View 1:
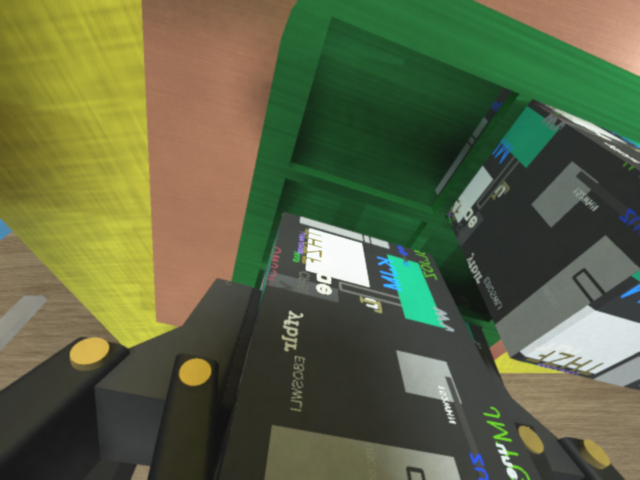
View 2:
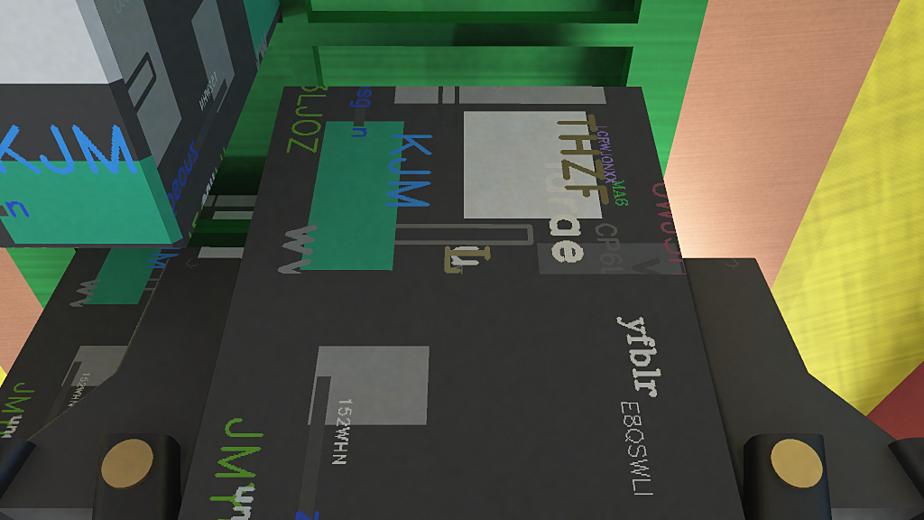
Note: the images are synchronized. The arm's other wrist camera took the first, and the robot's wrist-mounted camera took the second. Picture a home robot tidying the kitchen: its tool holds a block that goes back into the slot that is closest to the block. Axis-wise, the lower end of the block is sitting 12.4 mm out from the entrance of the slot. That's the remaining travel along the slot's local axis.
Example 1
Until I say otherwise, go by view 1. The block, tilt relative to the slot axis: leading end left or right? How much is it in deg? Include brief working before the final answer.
Leading end at (338, 277)
50 mm back along its center line: (348, 448)
If it were straight, that would be at (337, 460)
The difference has a component of 11.1 px right
At about 5.11 px/mm, that's 11.1 / 5.11 = 2.2 mm
Its rear end leans asin(2.2 / 50) = 3° that way, so its leading end points left
Answer: Left, 3 degrees

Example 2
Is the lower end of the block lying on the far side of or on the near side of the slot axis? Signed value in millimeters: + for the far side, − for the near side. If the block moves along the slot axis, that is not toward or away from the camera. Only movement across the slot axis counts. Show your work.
View 1: leading end at (338, 277), slot at (338, 244)
View 2: leading end at (462, 180), slot at (471, 150)
Let g be the gap along the axis, d the offset away from view 1's camera, and s the offset to the right in view 1
s ≈ 0.2 mm
In view 1 it looks 10.9 mm out along the axis: 0.66 g + 0.75 d = 10.9
In view 2 it looks 4.5 mm out along the axis: 0.59 g - 0.77 d + 0.26 s = 4.5
Solving: g = 12.3 mm, d = 3.7 mm
Answer: 3.7

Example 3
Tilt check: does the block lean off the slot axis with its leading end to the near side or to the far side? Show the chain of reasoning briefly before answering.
If it were straight, the block would be seen about 47° from end-on
It's seen about 40° from end-on
Its rear end leans 47 - 40 = 7° to the near side, so its leading end points to the far side
Answer: Far side
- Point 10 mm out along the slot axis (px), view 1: (338, 264)
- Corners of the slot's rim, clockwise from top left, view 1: (285, 178), (428, 222), (378, 293), (261, 262)
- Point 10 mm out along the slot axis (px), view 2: (472, 188)
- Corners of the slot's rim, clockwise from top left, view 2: (312, 46), (633, 46), (599, 233), (342, 233)
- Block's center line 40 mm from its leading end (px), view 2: (461, 426)
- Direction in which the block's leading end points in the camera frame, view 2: [0.00, -0.79, 0.62]
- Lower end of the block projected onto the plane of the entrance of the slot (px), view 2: (462, 133)
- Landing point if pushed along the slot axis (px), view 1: (339, 252)

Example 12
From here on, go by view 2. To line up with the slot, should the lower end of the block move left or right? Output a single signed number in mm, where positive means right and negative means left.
1.4

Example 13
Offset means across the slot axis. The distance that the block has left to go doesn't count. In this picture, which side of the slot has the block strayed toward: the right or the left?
It has strayed toward the left.
